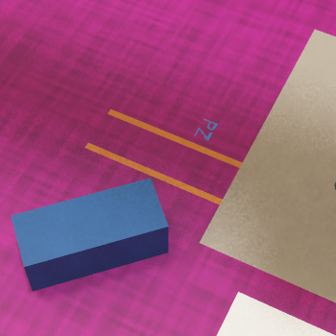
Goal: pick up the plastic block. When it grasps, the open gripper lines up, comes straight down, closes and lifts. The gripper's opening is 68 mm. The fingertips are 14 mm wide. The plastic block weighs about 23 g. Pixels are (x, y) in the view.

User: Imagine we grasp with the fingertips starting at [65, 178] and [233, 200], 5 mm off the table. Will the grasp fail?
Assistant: Yes
